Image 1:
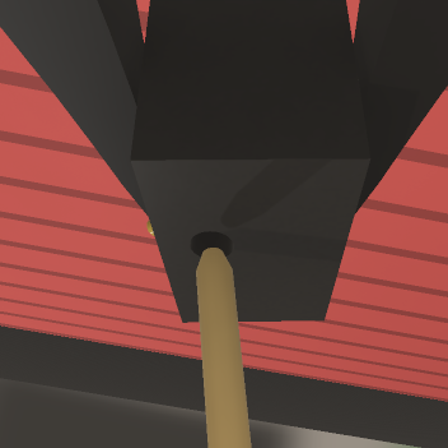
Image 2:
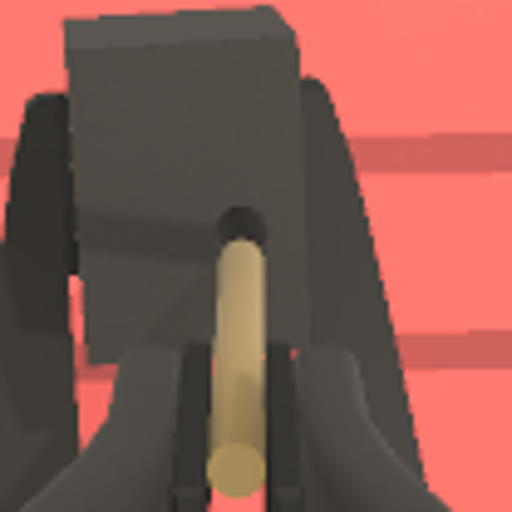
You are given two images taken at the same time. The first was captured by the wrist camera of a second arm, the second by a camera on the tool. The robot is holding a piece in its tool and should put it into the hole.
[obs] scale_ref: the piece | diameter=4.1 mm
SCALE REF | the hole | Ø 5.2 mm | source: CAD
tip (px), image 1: (212, 254)
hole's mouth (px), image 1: (211, 245)
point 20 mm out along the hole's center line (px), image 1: (207, 407)
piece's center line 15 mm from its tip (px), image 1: (223, 377)
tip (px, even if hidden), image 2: (241, 254)
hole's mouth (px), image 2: (241, 232)
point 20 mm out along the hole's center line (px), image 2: (261, 280)
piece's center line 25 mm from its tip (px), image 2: (239, 319)
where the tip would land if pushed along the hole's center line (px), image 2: (239, 249)
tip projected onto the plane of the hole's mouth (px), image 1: (213, 236)
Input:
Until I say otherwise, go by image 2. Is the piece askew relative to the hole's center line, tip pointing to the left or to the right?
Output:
right
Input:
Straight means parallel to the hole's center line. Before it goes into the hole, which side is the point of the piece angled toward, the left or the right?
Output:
It's angled toward the right.
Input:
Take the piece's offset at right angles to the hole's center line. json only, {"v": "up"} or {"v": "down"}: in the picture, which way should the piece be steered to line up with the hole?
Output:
{"v": "up"}
